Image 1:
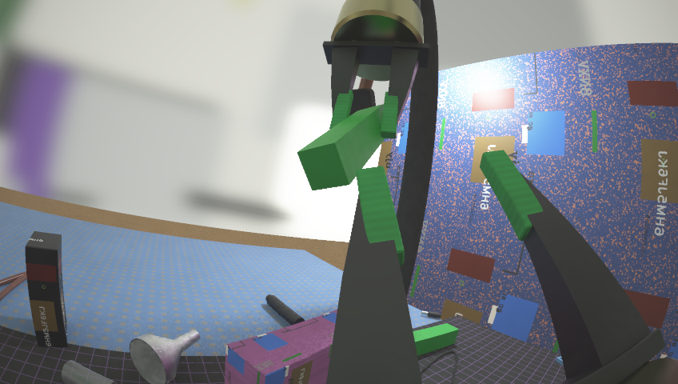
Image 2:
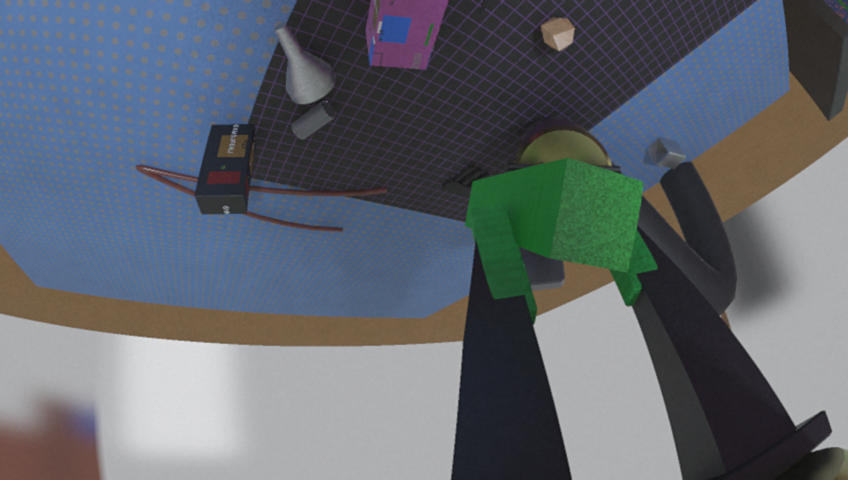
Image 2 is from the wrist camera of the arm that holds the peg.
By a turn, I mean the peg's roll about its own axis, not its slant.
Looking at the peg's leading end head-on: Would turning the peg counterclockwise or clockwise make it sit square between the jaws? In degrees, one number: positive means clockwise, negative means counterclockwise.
19
